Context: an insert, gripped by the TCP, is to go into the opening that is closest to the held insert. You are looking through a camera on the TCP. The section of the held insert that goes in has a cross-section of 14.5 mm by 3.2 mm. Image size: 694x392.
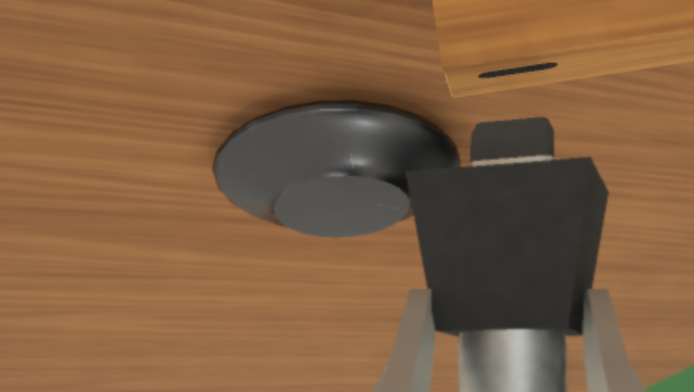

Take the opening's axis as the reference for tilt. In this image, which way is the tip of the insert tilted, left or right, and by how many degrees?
Right, 8 degrees

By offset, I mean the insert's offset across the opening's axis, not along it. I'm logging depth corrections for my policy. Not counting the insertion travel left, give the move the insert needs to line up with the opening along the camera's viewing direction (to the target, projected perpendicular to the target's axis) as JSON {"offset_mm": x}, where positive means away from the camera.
{"offset_mm": 11.3}

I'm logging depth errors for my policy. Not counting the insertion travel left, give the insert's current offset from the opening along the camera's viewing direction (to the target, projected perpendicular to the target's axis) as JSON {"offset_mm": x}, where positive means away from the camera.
{"offset_mm": -11.3}

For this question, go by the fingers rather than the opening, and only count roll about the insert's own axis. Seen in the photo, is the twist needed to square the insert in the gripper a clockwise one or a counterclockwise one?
It's a clockwise twist.

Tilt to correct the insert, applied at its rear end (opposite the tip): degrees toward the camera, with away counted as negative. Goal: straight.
-7°

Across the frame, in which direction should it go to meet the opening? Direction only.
right

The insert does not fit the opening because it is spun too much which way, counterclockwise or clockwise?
counterclockwise

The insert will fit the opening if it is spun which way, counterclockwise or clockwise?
clockwise

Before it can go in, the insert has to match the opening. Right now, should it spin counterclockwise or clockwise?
clockwise
